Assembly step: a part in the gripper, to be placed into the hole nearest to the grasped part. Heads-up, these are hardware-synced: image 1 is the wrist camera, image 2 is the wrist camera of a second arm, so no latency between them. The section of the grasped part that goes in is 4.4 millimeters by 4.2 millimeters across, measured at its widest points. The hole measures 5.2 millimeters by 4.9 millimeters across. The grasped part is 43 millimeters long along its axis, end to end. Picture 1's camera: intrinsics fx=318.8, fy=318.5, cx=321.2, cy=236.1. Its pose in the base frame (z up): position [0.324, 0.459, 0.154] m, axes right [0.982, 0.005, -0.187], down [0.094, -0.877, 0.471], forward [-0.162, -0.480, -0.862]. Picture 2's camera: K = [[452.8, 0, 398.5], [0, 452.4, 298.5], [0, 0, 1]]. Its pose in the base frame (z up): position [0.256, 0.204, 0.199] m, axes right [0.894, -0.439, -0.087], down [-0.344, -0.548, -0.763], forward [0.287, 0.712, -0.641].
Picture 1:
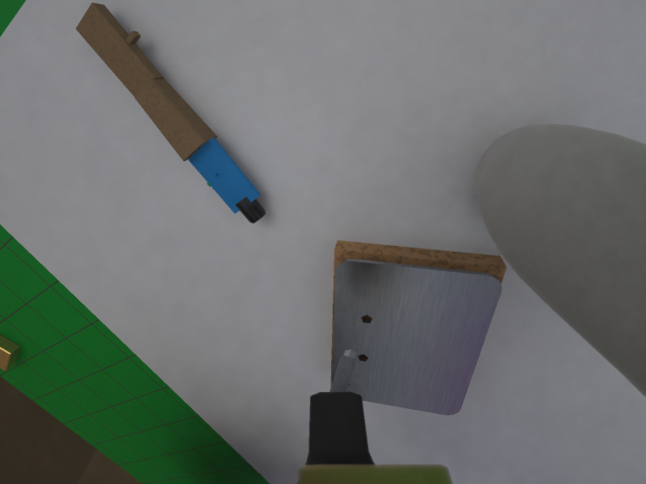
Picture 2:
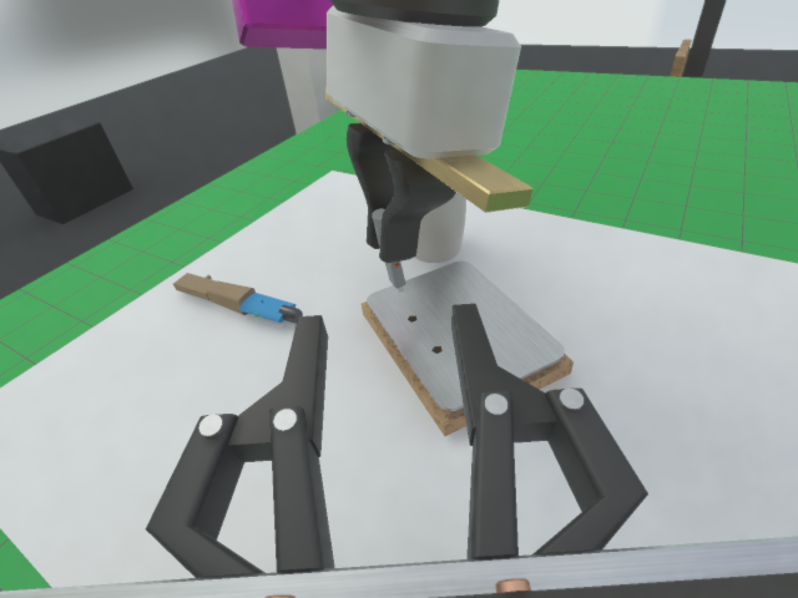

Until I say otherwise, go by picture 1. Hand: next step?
Swing the part's back end 7° right, pivoting on its tip. Shift the part 5 mm right. Then guide it straight in.
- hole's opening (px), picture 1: (366, 319)
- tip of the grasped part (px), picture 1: (350, 353)
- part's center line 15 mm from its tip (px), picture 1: (341, 386)
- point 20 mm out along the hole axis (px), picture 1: (363, 354)
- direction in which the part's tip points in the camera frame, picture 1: [0.30, -0.48, 0.82]
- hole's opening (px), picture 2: (412, 318)
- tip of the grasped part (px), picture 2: (399, 289)
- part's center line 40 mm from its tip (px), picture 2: (382, 220)
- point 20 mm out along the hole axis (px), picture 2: (409, 287)
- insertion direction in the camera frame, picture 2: [0.09, 0.76, 0.64]
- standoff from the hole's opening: 21 mm
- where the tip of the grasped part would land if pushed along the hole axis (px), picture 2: (403, 321)
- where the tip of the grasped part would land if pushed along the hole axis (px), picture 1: (355, 316)
